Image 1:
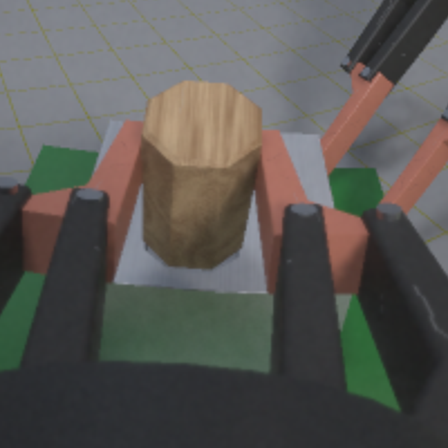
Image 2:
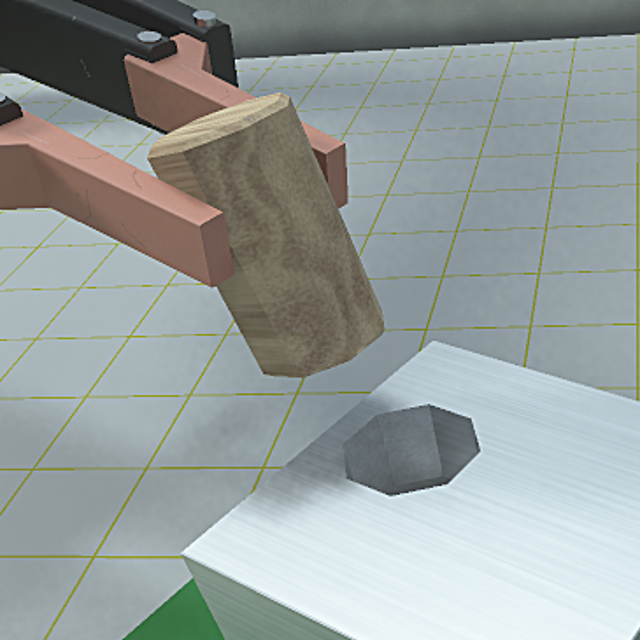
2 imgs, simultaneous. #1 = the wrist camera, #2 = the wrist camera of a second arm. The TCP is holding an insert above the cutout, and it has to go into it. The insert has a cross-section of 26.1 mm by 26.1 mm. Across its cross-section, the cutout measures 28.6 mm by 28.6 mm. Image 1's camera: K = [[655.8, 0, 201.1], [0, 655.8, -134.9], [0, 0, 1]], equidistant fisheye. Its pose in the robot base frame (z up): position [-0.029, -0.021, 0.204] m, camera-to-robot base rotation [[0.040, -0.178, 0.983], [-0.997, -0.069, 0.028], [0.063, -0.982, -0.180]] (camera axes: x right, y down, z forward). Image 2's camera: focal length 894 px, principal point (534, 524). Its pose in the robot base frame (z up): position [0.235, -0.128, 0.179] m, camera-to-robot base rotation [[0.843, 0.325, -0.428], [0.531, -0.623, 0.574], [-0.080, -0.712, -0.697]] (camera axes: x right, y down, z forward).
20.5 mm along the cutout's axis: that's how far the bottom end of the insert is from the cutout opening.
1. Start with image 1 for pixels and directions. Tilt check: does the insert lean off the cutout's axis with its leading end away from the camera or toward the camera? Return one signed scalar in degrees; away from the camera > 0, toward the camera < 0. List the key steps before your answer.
Leading end at (193, 230)
30 mm back along its center line: (199, 162)
If it were straight, that would be at (200, 142)
The difference has a component of 17.4 px toward the camera
At about 2.34 px/mm, that's 17.4 / 2.34 = 7.4 mm
Its top leans asin(7.4 / 30) = 14° that way, so its leading end points away from the camera
Answer: 14
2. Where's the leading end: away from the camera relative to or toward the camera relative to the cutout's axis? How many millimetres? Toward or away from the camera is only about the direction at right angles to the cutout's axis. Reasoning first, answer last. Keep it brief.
Image 1: leading end at (193, 230), cutout at (192, 240)
Image 2: leading end at (326, 346), cutout at (410, 447)
Let g be the gap along the axis, d the offset away from image 1's camera, and s the offset to the right in image 1
s ≈ -0.1 mm
In image 1 it looks 2.9 mm out along the axis: 0.73 g + 0.68 d = 2.9
In image 2 it looks 24.0 mm out along the axis: 0.79 g - 0.44 d - 0.43 s = 24.0
Solving: g = 20.5 mm, d = -17.7 mm
Answer: Toward, 17.7 mm
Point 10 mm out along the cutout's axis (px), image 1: (194, 217)
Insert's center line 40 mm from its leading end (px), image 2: (233, 153)
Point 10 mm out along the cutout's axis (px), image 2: (402, 410)
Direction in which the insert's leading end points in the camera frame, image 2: [0.29, 0.77, 0.57]
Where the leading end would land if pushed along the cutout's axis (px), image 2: (348, 424)
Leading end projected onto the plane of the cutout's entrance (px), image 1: (189, 280)
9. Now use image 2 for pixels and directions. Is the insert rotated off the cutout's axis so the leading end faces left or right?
Right
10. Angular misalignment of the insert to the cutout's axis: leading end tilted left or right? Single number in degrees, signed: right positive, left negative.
10
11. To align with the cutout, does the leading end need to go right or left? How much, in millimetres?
Right, 11.7 mm
